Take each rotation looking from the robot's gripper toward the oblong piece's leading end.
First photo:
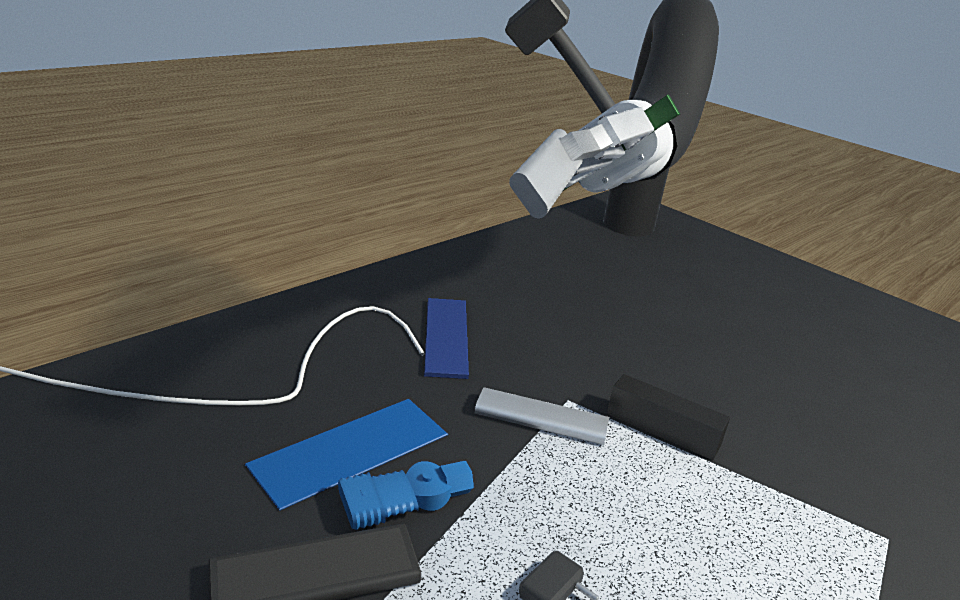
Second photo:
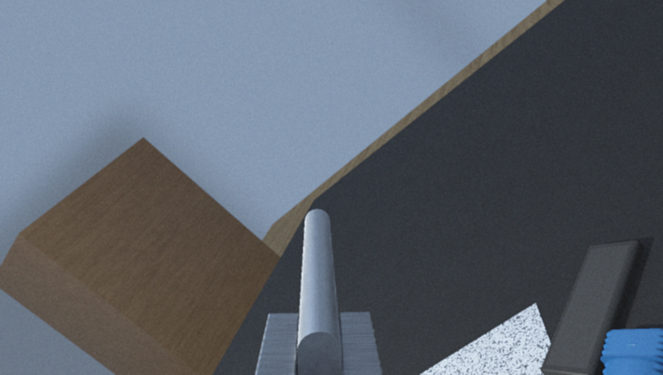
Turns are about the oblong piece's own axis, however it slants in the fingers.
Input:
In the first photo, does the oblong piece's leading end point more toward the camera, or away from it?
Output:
toward
